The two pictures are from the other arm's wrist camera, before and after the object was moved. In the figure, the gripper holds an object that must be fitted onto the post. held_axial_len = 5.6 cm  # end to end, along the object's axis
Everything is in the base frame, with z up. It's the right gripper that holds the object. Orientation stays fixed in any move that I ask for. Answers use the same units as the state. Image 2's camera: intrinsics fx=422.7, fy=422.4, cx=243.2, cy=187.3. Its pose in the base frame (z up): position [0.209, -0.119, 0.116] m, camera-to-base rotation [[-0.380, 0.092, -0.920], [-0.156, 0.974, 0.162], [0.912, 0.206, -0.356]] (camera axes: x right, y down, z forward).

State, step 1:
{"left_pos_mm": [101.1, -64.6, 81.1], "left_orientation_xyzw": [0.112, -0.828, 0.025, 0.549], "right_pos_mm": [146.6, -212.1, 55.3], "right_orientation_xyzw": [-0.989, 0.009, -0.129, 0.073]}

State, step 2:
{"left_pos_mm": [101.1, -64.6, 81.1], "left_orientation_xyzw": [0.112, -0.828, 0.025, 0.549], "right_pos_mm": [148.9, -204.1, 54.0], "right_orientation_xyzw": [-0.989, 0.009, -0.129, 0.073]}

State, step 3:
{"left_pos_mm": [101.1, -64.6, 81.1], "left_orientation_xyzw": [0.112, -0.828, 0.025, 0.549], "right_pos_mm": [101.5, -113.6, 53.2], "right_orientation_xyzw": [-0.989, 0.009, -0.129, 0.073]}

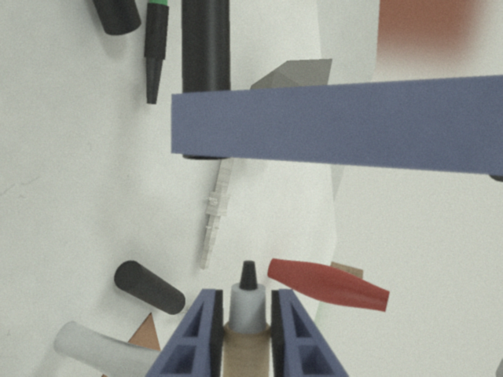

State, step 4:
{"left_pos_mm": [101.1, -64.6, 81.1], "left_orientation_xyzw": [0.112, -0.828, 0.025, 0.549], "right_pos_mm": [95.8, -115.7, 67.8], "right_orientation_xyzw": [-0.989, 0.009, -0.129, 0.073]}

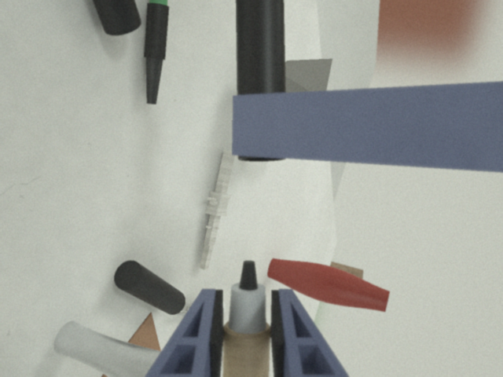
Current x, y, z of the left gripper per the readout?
[101.1, -64.6, 81.1]
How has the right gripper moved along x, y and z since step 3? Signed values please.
[-5.7, -2.1, 14.6]
